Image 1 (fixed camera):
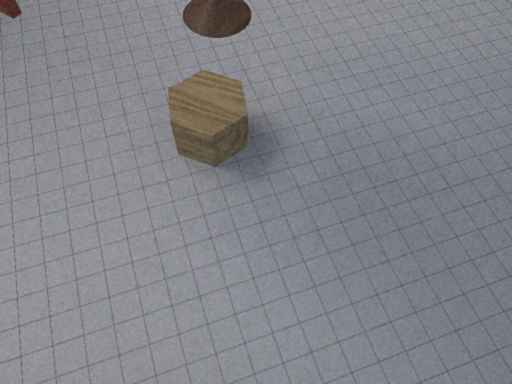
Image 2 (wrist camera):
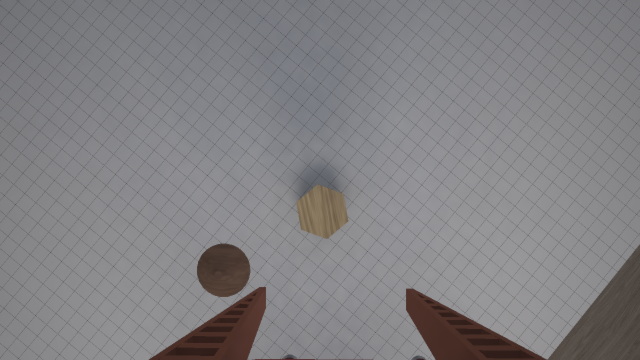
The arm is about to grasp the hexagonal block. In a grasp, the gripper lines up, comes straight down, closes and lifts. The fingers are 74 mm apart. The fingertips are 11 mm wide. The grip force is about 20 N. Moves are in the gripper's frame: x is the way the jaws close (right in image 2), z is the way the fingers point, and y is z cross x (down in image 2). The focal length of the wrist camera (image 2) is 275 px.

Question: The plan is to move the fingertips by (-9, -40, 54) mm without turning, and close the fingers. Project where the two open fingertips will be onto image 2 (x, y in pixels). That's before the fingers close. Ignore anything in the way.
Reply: (269, 210) and (371, 212)

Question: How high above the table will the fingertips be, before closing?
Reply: 32 mm

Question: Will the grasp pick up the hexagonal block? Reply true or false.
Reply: false
